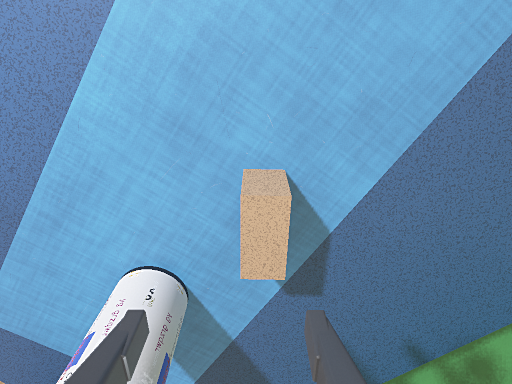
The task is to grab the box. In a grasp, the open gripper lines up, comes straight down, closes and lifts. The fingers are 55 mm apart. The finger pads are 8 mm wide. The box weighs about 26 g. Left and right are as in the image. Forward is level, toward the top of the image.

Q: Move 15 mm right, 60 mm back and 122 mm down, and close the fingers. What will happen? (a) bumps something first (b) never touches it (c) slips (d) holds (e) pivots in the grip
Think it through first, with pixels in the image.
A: Open fingertips: [227, 255] and [295, 256]
Their height above the table: 21 mm
Way in: clear.
The fingers overlap it by 28 mm from their tips.
Width at the pads: 31 mm
Once gripped, the pads press on it head-on.
Weight: about 26 g
Center of mass: [263, 222], 32 mm horizontally from the middle of where it's gripped
The pads can hold that.
Answer: d

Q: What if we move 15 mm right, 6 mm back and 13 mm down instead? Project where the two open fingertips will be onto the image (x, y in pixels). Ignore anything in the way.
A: [198, 306] and [336, 307]

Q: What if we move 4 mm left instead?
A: [135, 320] and [292, 321]

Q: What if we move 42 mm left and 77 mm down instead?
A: [118, 216] and [213, 216]

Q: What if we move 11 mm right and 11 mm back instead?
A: [181, 343] and [332, 343]

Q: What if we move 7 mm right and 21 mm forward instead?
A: [159, 271] and [330, 272]
